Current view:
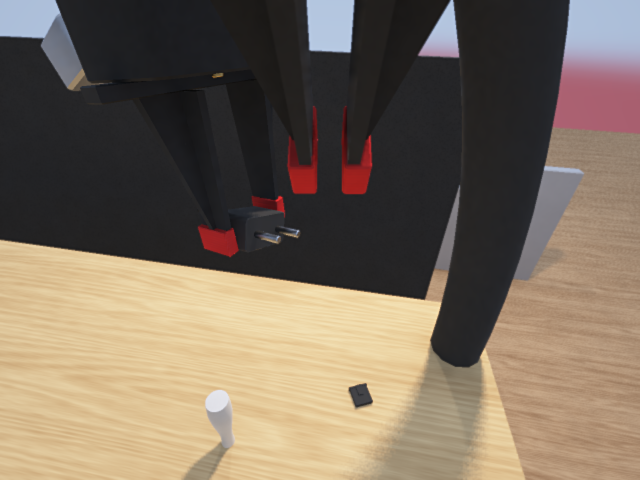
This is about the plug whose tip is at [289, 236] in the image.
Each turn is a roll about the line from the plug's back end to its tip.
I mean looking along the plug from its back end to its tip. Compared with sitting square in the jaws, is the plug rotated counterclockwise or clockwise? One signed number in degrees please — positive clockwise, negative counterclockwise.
-18.2
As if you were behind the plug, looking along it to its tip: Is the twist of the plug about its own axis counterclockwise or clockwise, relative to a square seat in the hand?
Counterclockwise
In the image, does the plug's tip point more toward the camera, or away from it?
Toward
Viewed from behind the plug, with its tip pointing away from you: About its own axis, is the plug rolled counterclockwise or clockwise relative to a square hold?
Counterclockwise
